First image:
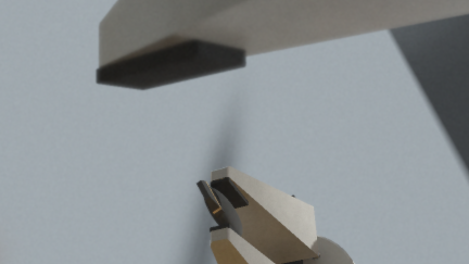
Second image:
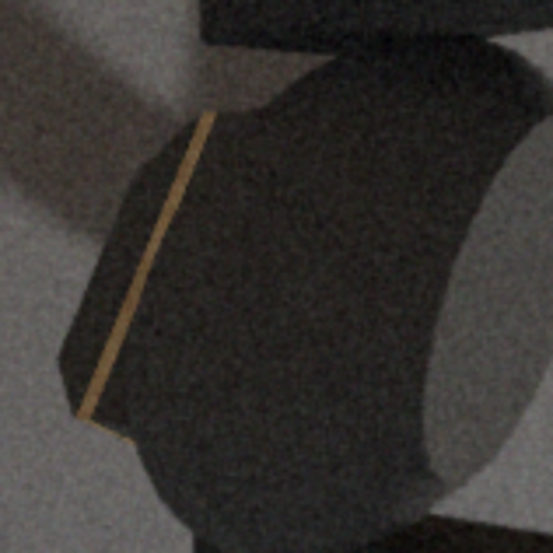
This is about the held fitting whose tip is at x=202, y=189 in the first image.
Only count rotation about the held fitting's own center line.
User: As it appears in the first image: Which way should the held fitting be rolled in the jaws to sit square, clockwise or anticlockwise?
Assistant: Clockwise
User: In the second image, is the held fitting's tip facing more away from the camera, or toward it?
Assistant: Away
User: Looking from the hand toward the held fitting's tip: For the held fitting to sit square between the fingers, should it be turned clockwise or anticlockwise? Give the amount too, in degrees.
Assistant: Anticlockwise, 24 deg
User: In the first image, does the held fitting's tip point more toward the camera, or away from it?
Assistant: Toward
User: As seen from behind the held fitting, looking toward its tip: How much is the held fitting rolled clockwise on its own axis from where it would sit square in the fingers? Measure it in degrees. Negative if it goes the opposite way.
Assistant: +24
